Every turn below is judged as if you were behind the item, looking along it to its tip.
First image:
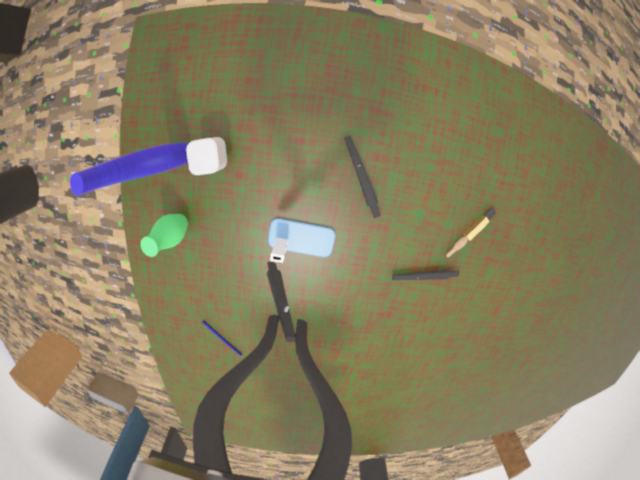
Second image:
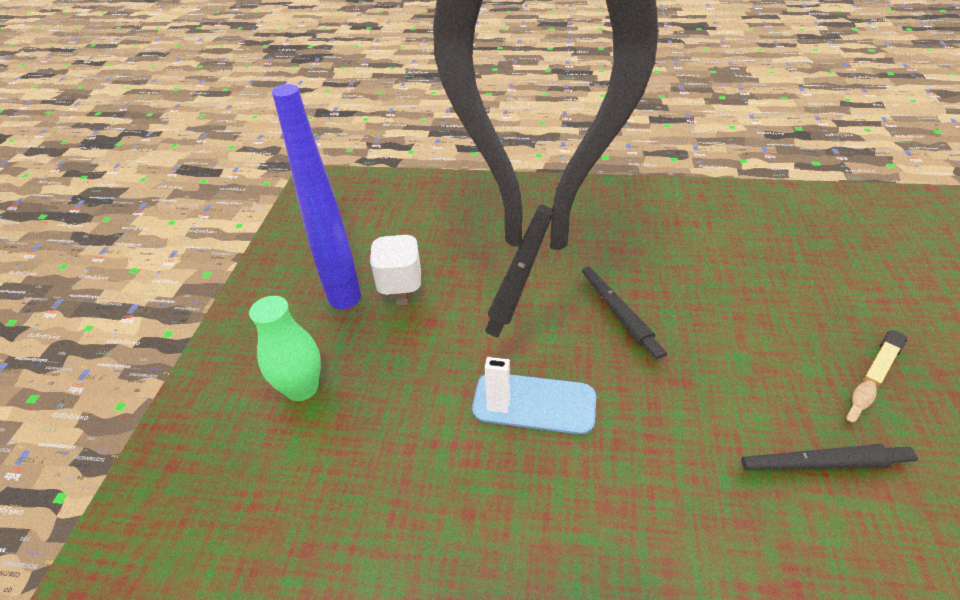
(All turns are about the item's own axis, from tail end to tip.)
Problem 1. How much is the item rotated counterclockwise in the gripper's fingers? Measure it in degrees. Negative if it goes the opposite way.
-11
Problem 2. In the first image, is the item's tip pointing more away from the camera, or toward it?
Away
